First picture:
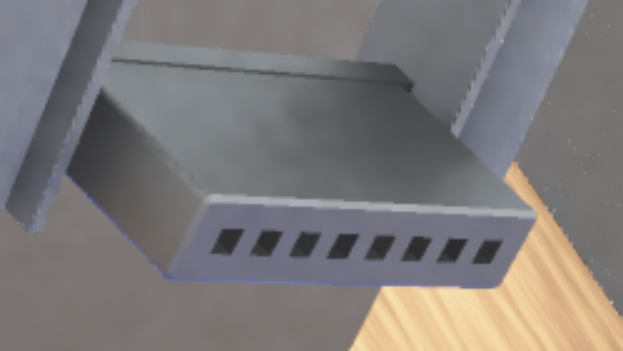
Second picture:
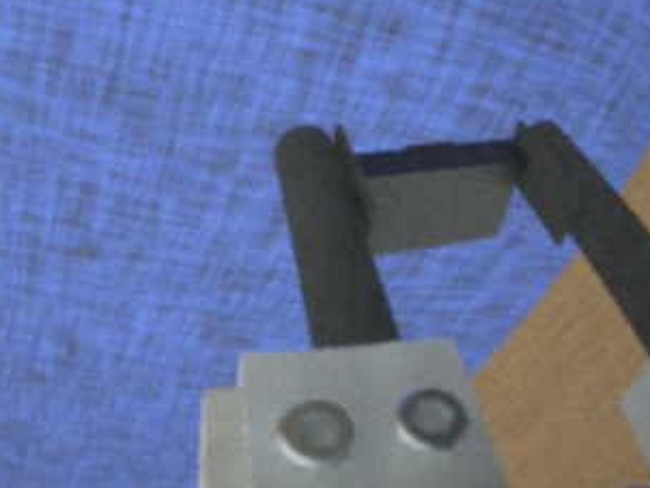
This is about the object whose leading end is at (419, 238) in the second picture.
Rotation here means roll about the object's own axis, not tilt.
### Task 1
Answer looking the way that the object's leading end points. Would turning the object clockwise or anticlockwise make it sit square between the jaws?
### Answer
Clockwise

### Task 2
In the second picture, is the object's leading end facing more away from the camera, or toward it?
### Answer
Away

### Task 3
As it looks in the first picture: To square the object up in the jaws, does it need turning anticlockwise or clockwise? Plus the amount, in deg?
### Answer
6° anticlockwise
